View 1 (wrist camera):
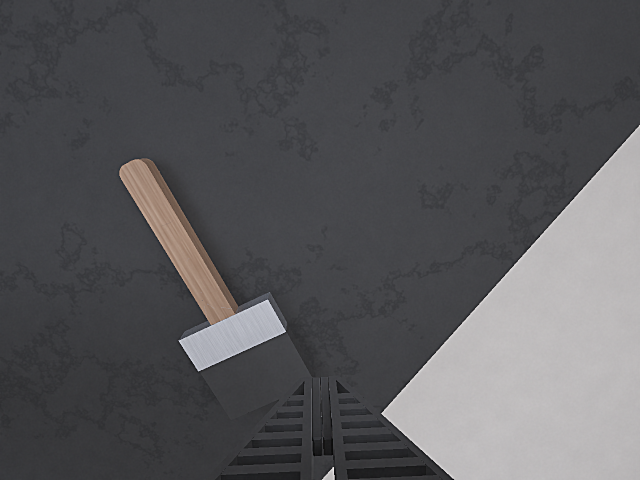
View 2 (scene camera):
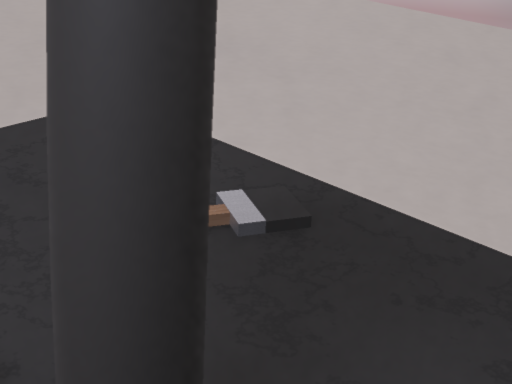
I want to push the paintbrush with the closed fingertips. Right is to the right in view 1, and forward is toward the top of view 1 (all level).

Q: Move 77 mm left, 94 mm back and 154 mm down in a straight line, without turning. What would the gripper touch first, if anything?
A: The paintbrush
